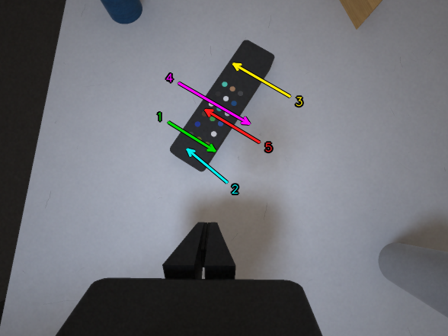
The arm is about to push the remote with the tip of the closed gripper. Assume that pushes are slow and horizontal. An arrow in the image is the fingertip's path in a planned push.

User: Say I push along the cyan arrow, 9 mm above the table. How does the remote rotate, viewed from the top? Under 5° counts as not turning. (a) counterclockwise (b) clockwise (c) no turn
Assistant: b
